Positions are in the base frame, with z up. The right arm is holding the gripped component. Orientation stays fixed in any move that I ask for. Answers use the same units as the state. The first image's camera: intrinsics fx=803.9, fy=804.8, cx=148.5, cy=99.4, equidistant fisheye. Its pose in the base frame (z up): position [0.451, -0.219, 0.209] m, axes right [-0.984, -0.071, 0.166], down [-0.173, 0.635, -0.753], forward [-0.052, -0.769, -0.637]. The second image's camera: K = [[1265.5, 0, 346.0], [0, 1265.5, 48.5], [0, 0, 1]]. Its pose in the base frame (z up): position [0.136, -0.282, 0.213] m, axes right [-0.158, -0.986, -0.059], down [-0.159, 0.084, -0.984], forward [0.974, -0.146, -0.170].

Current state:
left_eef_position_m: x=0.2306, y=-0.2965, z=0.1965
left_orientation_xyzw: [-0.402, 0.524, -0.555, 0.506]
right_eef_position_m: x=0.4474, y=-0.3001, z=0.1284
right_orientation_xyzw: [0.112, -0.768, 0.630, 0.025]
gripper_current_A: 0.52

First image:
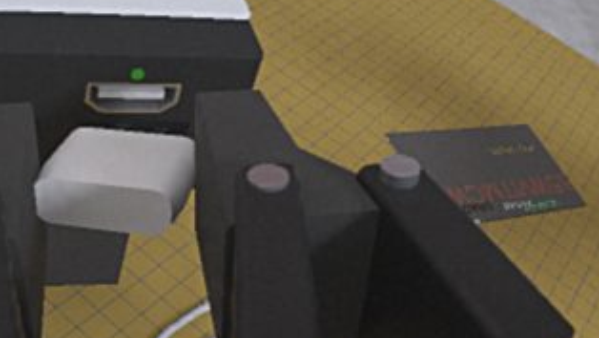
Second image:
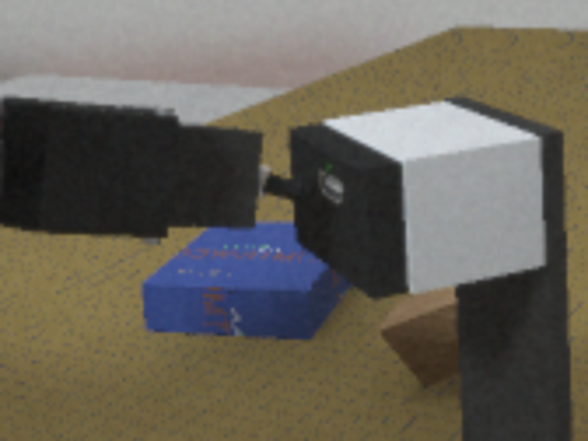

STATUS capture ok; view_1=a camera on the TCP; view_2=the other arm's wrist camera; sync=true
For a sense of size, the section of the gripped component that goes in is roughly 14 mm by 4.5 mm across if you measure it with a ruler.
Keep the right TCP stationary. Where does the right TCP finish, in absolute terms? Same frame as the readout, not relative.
x=0.4474, y=-0.3001, z=0.1284
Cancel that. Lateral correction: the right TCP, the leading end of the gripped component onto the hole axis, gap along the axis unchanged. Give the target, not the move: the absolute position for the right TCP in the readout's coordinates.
x=0.4485, y=-0.2998, z=0.1280
